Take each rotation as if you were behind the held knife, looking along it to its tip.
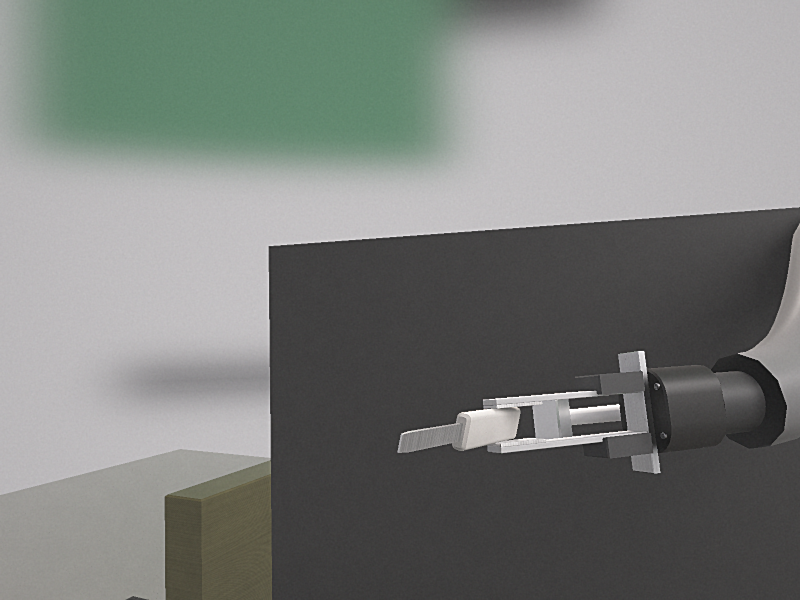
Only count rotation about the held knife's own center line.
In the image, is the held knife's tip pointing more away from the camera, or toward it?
Toward
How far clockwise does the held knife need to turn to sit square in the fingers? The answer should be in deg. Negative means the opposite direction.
18
